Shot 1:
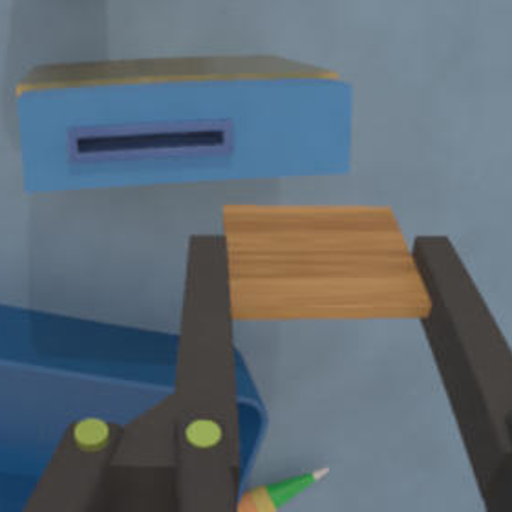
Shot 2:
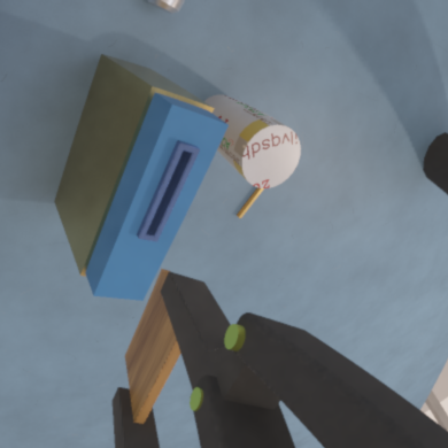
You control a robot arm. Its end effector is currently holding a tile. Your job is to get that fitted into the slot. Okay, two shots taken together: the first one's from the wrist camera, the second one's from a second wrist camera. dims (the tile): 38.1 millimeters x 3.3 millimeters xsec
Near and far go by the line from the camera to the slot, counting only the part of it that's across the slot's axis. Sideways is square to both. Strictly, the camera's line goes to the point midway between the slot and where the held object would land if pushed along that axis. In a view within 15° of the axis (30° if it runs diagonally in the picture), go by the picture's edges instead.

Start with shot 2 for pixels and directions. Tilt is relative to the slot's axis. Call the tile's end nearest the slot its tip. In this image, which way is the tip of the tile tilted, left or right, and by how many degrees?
Right, 3 degrees

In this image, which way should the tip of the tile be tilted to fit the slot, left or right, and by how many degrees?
Left, 3 degrees

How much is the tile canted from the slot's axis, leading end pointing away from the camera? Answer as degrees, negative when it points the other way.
+17

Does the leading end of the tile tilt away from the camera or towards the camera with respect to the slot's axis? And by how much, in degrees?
Away, 17°

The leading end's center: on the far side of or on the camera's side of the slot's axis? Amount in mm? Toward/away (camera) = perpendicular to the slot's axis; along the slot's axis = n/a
Far side, 13 mm

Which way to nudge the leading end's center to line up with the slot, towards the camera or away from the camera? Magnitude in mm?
Towards, 13 mm

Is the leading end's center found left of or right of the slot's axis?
Left

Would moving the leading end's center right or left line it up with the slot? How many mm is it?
Right, 30 mm

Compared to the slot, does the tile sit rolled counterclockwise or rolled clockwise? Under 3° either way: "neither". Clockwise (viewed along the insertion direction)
neither
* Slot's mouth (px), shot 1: [151, 141]
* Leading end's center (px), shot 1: [307, 211]
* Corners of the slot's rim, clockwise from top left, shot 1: [76, 139], [224, 130], [224, 145], [77, 154]
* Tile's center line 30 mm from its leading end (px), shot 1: [328, 295]
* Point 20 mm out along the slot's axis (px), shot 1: [159, 158]
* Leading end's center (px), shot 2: [146, 315]
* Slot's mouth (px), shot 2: [168, 195]
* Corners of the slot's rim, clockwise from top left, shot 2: [183, 150], [192, 153], [154, 236], [146, 235]
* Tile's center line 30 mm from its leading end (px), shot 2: [159, 368]
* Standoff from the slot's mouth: 36 mm
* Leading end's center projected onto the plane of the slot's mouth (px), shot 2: [118, 255]
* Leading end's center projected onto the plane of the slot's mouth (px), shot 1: [267, 173]

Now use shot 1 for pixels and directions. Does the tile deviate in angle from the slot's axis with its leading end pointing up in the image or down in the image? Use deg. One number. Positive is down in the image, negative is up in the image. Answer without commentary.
-15

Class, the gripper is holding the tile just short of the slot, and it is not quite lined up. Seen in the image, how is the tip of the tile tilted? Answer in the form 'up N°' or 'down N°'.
up 15°

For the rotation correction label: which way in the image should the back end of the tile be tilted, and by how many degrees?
Right, 8°

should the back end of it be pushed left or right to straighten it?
right
